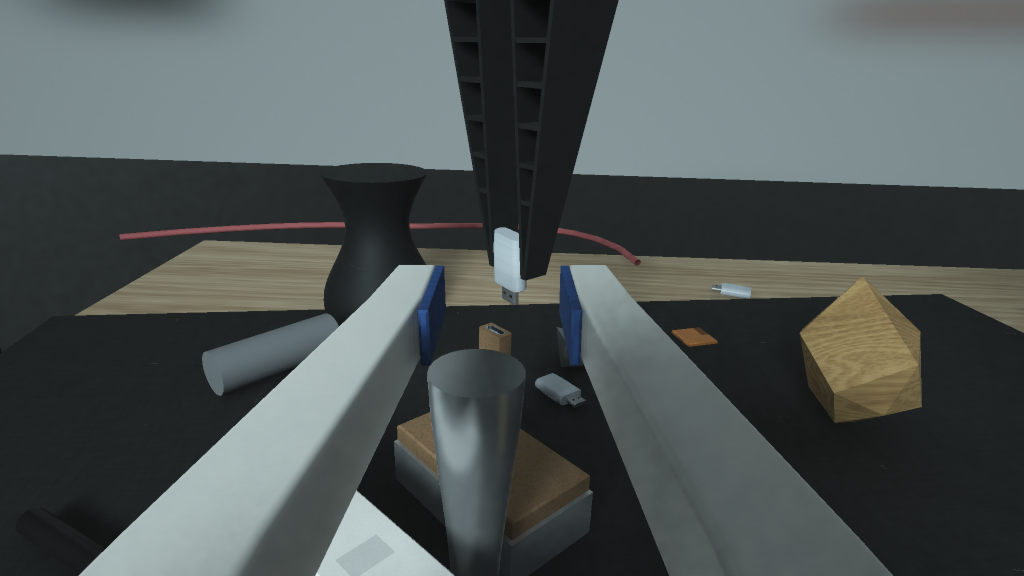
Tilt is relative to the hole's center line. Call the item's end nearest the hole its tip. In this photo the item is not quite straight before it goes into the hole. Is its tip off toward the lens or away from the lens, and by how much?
Away from the lens, 7°
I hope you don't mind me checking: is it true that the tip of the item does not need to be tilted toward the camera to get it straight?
No
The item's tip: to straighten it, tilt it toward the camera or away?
Toward, by 7°.
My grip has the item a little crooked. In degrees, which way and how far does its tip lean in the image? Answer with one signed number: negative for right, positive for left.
-2°
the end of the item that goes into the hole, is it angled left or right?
right
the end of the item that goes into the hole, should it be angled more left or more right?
left
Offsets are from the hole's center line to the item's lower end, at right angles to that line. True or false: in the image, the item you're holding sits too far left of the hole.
False
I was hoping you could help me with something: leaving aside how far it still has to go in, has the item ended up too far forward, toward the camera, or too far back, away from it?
back
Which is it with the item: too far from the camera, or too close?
Too far from the camera, 9.8 mm.
